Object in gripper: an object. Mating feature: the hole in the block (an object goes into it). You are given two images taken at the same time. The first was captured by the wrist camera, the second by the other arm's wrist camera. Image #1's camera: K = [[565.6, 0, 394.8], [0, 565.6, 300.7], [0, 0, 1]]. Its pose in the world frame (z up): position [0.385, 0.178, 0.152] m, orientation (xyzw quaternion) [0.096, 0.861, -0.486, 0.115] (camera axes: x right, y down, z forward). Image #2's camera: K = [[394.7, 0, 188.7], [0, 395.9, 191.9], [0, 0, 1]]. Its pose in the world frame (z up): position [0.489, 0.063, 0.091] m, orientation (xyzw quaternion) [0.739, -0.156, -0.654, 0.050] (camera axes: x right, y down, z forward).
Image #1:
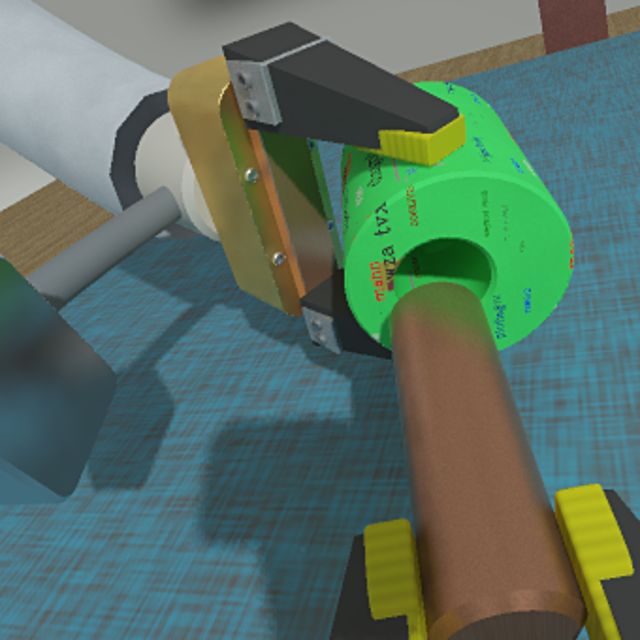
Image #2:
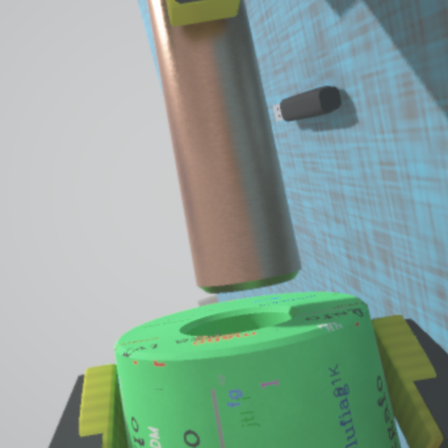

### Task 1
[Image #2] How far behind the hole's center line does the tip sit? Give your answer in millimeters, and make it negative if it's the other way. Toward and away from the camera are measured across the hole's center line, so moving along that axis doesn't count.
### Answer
-3.6
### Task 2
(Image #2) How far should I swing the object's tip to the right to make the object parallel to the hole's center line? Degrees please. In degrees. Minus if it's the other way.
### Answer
0
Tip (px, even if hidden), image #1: (435, 316)
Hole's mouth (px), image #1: (443, 283)
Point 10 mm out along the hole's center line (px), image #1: (449, 306)
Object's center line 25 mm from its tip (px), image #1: (450, 383)
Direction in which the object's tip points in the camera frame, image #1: [-0.09, -0.61, 0.79]
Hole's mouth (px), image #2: (238, 319)
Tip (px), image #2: (250, 284)
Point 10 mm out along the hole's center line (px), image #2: (231, 279)
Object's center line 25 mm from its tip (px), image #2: (230, 184)
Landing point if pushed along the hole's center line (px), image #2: (256, 319)
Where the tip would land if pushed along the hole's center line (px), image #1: (431, 297)
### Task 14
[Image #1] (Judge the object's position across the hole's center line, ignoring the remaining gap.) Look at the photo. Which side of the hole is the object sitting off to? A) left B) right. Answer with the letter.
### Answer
A
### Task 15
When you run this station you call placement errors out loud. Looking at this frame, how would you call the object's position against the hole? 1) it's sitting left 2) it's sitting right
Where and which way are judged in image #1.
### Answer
1
